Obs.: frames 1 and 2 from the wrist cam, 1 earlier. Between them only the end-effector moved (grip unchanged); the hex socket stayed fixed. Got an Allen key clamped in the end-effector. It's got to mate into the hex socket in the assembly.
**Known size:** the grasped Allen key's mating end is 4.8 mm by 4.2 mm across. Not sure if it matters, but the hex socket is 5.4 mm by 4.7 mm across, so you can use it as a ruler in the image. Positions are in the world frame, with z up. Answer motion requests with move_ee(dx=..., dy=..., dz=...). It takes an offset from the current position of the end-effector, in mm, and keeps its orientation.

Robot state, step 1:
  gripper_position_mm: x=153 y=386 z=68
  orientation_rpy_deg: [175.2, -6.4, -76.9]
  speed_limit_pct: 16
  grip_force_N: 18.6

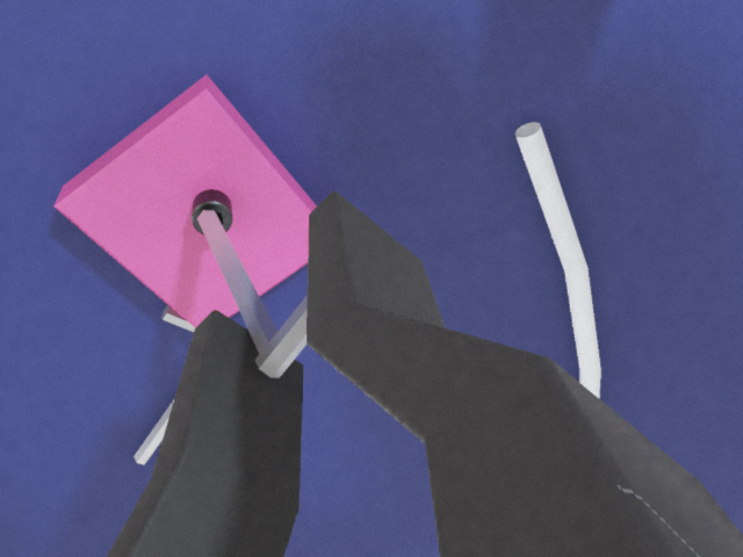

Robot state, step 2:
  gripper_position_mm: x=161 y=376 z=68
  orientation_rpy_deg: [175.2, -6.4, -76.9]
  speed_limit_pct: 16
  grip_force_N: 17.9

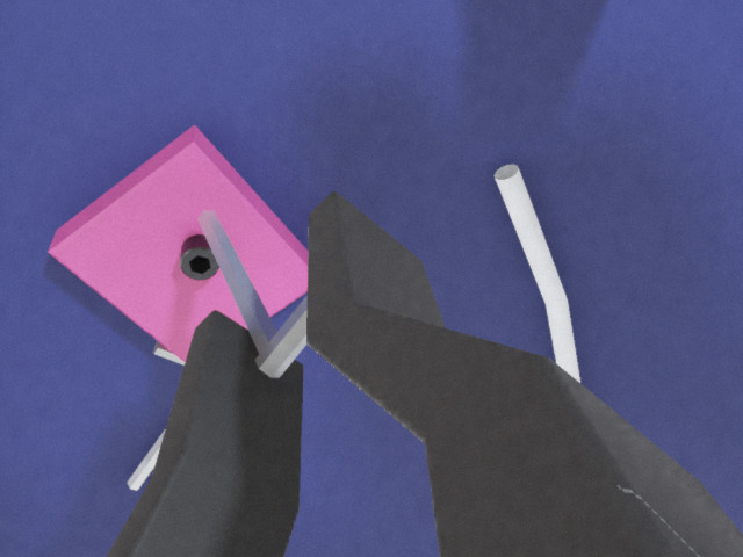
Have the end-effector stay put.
move_ee(dx=0, dy=0, dz=0)
